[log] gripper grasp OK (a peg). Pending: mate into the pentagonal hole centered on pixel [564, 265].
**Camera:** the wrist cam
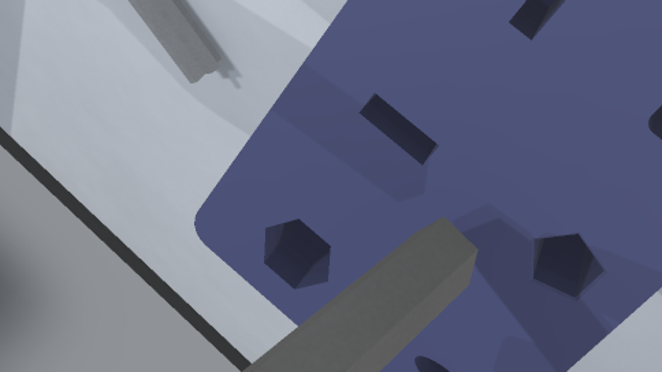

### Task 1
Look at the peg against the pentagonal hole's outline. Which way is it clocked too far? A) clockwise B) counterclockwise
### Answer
B

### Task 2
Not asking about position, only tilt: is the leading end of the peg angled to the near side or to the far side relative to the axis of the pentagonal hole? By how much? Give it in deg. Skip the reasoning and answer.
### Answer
6° to the near side

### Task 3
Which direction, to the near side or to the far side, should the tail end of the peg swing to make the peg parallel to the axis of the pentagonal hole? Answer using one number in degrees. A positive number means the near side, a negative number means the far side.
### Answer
+6

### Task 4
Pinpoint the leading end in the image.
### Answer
(447, 251)

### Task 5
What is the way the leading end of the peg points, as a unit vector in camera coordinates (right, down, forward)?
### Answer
[0.61, -0.24, 0.75]

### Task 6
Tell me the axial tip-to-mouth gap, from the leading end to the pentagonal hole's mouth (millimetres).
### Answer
9.0

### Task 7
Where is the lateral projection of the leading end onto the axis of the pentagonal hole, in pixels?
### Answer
(556, 299)

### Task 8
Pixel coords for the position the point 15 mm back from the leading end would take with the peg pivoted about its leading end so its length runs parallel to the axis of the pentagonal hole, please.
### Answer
(418, 310)

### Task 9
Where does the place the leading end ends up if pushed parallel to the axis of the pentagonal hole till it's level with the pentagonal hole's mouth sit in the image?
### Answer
(461, 221)
